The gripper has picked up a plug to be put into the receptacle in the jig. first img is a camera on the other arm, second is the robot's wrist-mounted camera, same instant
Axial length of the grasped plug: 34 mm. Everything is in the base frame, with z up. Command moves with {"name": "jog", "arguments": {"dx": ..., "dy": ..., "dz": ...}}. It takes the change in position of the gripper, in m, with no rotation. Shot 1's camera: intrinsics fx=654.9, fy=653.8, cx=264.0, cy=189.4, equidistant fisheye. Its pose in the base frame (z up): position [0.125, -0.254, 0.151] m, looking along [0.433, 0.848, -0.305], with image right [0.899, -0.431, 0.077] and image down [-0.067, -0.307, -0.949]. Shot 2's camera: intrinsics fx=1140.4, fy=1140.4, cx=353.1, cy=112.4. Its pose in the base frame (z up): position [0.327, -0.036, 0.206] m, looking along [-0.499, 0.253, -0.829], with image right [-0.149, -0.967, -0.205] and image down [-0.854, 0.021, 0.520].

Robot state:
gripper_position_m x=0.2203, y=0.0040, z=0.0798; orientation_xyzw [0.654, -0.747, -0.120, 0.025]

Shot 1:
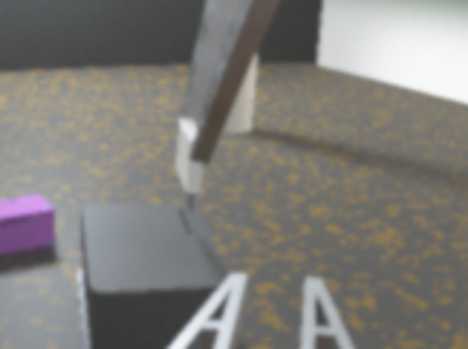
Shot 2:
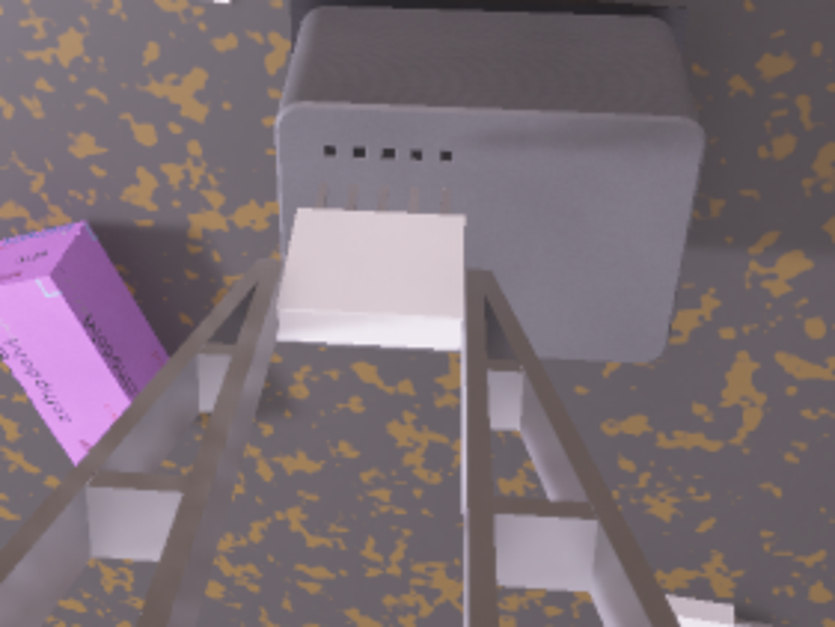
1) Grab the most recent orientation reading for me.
[0.654, -0.747, -0.120, 0.025]
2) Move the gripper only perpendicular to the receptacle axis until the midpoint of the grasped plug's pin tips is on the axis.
{"name": "jog", "arguments": {"dx": 0.0000, "dy": -0.0001, "dz": 0.0000}}
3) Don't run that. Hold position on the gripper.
{"name": "jog", "arguments": {"dx": 0.0000, "dy": 0.0000, "dz": 0.0000}}
